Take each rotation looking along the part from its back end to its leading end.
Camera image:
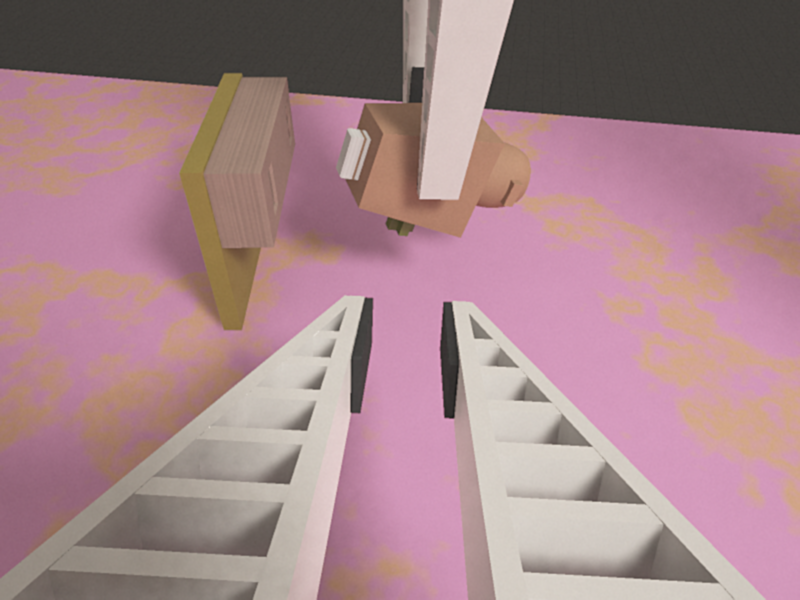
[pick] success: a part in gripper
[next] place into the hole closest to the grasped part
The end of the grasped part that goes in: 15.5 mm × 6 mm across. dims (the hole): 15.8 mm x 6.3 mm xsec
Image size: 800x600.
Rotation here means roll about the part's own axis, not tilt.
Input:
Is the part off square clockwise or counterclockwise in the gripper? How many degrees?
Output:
counterclockwise, 6°
